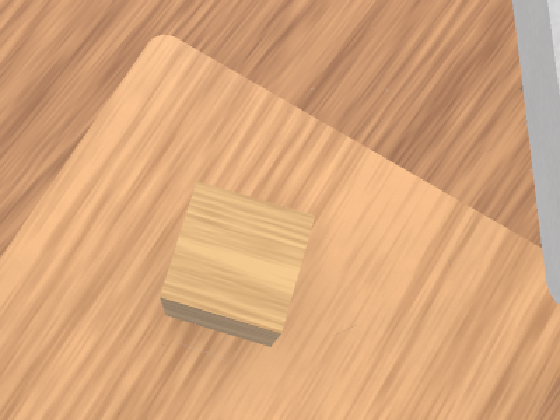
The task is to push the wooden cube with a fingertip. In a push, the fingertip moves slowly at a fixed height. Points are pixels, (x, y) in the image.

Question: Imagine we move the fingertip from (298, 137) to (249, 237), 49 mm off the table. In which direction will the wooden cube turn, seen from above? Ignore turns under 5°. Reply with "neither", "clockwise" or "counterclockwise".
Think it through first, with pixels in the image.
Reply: In the image, it goes mostly down.
The center of mass is at (235, 268). Projected to the push's height, it's at (237, 261).
The push's line passes through the center of mass.
Pushing down, through the center of mass, slides it with almost no turn.
Answer: neither
